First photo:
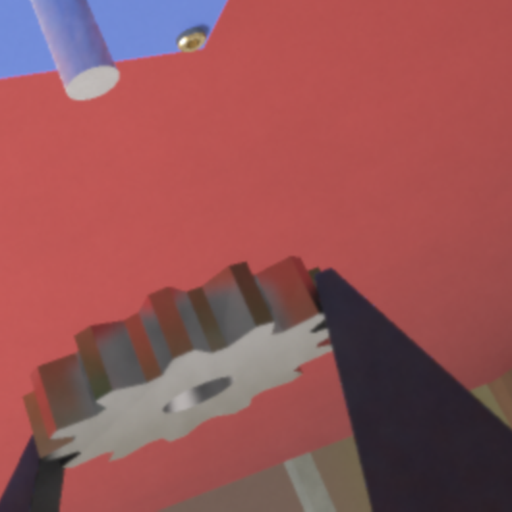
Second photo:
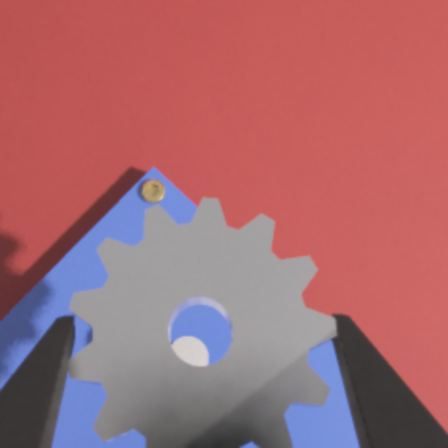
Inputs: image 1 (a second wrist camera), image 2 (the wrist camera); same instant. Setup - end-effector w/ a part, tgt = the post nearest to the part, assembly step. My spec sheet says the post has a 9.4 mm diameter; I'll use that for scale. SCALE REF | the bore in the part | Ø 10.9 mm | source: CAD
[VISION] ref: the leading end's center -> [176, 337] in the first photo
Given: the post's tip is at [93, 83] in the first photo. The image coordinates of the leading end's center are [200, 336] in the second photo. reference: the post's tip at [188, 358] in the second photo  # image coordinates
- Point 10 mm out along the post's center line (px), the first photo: [113, 132]
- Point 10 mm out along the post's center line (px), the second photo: [187, 354]

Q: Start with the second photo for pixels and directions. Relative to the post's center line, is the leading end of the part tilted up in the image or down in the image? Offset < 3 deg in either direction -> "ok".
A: ok
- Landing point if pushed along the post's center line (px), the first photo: [78, 92]
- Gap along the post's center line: 43.8 mm
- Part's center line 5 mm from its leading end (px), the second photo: [200, 333]

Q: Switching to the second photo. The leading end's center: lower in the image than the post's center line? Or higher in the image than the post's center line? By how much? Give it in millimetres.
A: 0.1 mm lower

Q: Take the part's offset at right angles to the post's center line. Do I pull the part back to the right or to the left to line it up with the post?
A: left

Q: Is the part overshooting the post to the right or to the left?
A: right
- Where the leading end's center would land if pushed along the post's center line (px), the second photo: [201, 358]
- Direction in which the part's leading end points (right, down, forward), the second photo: [0.03, 0.47, 0.88]

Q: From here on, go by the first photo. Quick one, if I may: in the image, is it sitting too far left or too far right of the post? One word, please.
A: left
